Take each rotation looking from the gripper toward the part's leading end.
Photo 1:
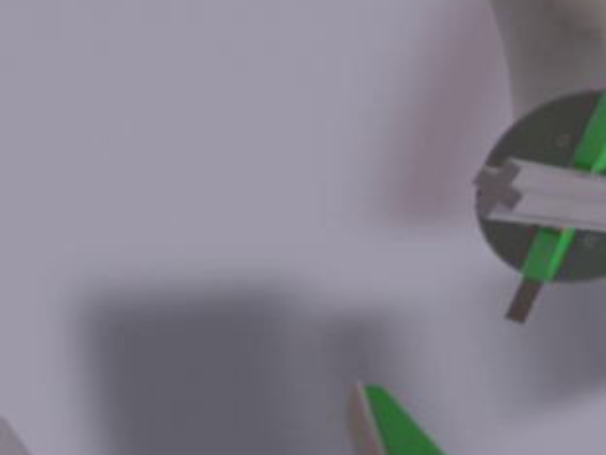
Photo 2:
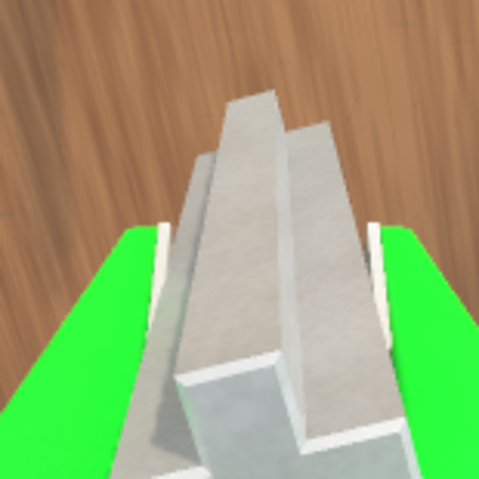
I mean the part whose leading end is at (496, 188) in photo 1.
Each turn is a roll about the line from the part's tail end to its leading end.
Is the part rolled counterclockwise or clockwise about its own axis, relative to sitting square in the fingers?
Counterclockwise
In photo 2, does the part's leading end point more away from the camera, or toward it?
Away
